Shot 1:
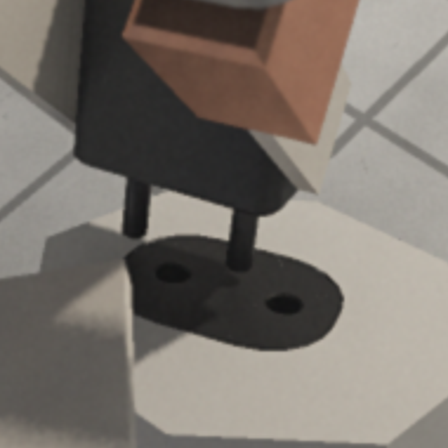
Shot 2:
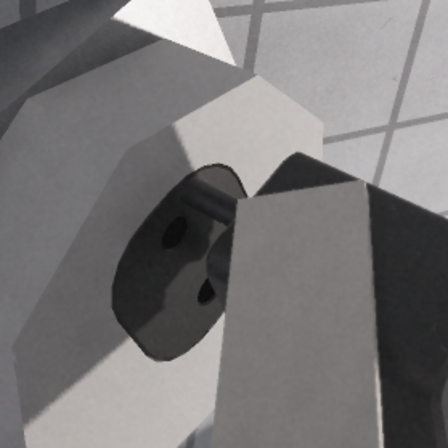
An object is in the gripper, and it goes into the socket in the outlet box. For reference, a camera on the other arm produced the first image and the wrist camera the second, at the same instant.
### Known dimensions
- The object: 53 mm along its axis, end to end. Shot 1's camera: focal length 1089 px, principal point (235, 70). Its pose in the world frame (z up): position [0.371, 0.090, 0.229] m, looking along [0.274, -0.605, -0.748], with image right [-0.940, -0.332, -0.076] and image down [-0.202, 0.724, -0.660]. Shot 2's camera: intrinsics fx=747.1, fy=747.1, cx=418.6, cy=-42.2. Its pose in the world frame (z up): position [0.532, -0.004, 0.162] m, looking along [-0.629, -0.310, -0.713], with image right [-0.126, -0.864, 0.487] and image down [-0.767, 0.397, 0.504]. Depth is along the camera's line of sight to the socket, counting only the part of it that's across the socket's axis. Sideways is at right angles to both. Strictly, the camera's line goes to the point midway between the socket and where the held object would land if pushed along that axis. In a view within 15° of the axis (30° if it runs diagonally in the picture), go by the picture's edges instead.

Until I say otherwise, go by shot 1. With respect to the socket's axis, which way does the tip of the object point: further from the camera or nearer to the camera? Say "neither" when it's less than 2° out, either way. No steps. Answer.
neither
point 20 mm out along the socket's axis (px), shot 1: (240, 175)
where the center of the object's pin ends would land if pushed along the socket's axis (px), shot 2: (192, 217)
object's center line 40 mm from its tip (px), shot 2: (403, 331)
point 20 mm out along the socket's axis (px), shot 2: (282, 313)
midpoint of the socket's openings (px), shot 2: (194, 262)
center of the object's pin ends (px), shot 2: (203, 222)
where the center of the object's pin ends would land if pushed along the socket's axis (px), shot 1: (184, 263)
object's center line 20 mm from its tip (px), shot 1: (198, 139)
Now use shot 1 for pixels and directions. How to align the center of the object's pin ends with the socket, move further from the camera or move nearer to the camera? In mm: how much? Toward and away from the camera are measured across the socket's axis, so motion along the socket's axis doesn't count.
nearer, 6 mm
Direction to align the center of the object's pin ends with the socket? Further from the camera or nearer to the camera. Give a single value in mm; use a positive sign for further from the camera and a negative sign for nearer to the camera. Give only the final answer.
-6
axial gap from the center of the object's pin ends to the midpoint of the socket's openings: 2 mm
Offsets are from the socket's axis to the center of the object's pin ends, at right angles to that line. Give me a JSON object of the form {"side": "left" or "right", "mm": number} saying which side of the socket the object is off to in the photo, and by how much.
{"side": "left", "mm": 7}
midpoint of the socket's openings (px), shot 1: (227, 287)
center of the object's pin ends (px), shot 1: (185, 250)
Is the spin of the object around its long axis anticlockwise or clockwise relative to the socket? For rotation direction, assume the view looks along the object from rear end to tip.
clockwise
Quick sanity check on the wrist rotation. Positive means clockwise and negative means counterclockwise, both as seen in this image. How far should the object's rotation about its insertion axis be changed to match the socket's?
-3.3°
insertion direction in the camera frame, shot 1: [-0.10, 0.94, 0.34]
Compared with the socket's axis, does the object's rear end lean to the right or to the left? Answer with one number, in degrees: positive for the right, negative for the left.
0.9
